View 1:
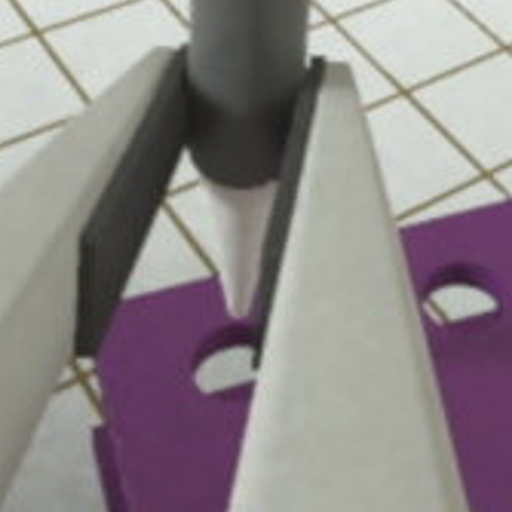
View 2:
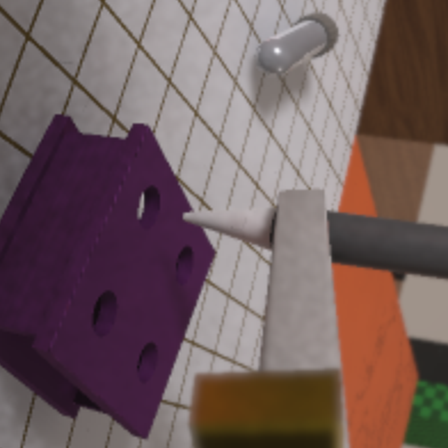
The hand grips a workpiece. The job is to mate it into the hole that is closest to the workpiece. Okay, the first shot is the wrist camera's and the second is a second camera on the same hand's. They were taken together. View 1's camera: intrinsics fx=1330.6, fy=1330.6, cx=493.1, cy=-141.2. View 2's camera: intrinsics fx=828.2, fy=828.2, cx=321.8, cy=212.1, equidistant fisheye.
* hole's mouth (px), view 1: [239, 361]
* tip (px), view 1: [238, 310]
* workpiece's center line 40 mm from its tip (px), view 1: [249, 31]
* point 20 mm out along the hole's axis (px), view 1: [242, 244]
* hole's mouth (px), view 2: [149, 207]
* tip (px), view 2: [185, 216]
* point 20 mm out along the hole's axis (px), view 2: [222, 219]
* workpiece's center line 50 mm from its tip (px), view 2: [388, 244]
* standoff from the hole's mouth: 1.1 cm
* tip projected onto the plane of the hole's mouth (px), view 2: [147, 210]
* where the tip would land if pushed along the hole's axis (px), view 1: [237, 370]
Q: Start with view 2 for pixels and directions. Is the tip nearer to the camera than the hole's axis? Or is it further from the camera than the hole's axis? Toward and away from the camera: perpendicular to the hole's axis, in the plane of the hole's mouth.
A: nearer
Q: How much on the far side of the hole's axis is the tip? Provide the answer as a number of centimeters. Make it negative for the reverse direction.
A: -0.1
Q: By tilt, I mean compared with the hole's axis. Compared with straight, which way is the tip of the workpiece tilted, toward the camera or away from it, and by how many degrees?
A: Toward the camera, 1.7°
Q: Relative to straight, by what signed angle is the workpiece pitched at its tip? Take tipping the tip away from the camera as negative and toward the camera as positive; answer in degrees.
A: +1.7°
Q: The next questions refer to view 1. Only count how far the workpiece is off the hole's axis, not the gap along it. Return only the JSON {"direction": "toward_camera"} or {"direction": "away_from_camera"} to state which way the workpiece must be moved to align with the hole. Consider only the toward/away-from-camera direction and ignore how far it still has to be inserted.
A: {"direction": "away_from_camera"}
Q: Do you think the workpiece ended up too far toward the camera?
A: Yes
